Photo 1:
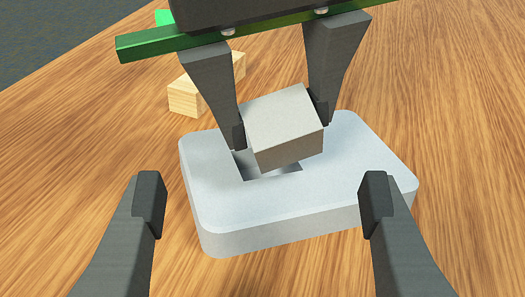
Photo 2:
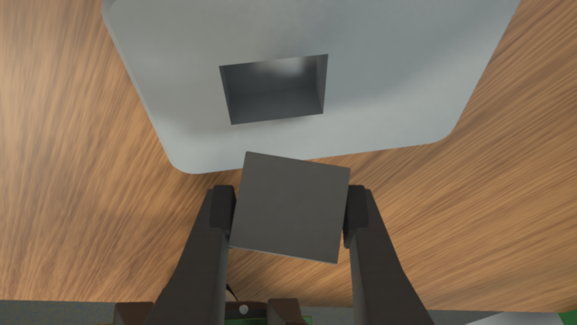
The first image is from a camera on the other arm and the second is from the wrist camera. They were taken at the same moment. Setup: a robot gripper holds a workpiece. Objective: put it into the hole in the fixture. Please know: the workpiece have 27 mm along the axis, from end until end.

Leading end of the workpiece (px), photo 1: [283, 141]
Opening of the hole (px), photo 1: [266, 160]
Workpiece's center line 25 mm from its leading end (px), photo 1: [279, 118]
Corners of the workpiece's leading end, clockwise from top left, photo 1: [246, 131], [304, 110], [322, 152], [261, 174]
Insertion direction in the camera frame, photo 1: [-0.04, 0.80, 0.60]
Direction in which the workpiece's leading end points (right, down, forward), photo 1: [0.12, 0.38, 0.92]
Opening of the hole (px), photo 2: [276, 92]
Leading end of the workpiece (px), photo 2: [297, 165]
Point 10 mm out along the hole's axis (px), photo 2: [280, 115]
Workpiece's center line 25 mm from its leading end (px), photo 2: [284, 246]
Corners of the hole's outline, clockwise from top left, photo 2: [218, 65], [328, 53], [323, 113], [231, 125]
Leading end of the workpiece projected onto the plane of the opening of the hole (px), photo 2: [288, 117]
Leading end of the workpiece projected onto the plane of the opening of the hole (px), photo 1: [280, 174]
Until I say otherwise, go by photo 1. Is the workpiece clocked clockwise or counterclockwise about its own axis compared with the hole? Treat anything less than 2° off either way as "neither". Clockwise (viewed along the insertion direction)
neither
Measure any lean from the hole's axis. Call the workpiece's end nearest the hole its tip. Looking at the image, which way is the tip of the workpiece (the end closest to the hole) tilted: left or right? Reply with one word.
right
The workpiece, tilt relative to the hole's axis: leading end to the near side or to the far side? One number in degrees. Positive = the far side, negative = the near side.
31
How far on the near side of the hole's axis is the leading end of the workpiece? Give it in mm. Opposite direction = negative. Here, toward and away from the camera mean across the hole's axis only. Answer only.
10.2
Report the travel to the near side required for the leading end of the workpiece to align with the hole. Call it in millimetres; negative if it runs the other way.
-10.2
